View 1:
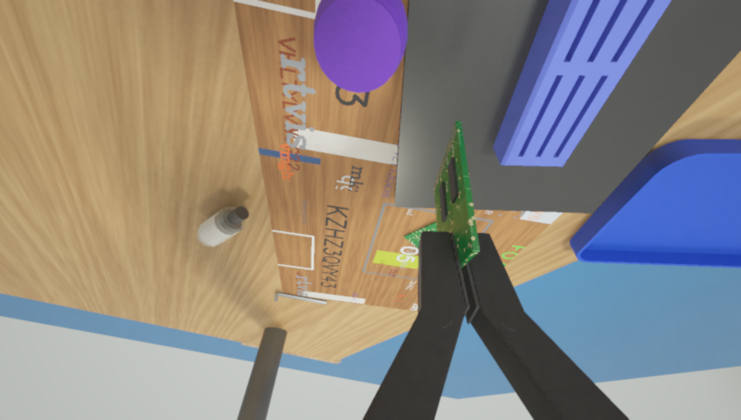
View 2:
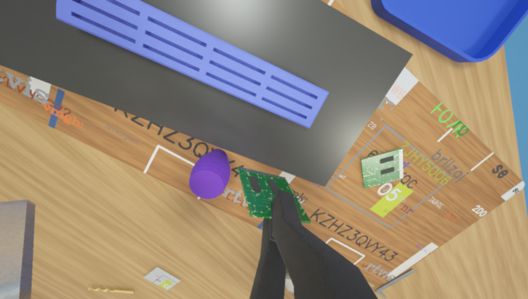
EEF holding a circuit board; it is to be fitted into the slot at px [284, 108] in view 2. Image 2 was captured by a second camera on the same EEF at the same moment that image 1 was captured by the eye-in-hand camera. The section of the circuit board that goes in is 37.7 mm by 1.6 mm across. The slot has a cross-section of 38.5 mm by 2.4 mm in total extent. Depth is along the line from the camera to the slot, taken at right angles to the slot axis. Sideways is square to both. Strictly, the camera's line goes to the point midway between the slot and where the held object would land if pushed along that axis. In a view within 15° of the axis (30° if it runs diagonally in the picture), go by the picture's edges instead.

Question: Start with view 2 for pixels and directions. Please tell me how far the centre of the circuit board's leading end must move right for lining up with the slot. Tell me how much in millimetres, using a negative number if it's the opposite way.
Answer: +26.6
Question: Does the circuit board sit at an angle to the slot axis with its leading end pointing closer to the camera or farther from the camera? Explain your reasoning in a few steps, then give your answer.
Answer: Leading end at (262, 173)
20 mm back along its center line: (270, 191)
If it were straight, that would be at (263, 189)
The difference has a component of 3.9 px farther from the camera
At about 1.34 px/mm, that's 3.9 / 1.34 = 2.9 mm
Its back end leans asin(2.9 / 20) = 8° that way, so its leading end points closer to the camera
Answer: closer
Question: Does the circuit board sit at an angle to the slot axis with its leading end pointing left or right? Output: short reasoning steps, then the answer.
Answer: Leading end at (262, 173)
20 mm back along its center line: (270, 191)
If it were straight, that would be at (263, 189)
The difference has a component of 6.6 px right
At about 1.6 px/mm, that's 6.6 / 1.6 = 4.1 mm
Its back end leans asin(4.1 / 20) = 12° that way, so its leading end points left
Answer: left
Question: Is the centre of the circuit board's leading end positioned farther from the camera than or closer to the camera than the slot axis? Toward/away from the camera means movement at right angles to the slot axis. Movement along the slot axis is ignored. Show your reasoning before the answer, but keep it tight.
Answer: View 2: leading end at (262, 173), slot at (284, 108)
View 1: leading end at (445, 158), slot at (537, 120)
Let g be the gap along the axis, d the offset away from view 2's camera, and s the offset to the right in view 2
s ≈ -26.6 mm
In view 2 it looks 29.4 mm out along the axis: 0.24 g + 0.91 d + 0.35 s = 29.4
In view 1 it looks -6.4 mm out along the axis: 0.63 g - 0.13 d + 0.76 s = -6.4
Solving: g = 29.1 mm, d = 34.9 mm
Answer: farther
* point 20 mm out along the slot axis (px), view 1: (555, 147)
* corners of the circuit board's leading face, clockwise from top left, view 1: (455, 120), (461, 120), (437, 185), (433, 185)
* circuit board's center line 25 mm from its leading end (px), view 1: (451, 218)
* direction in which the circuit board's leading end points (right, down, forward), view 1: [0.05, -0.89, 0.46]
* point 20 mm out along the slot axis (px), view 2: (288, 114)
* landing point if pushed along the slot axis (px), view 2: (261, 155)
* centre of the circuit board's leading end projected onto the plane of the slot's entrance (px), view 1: (437, 118)
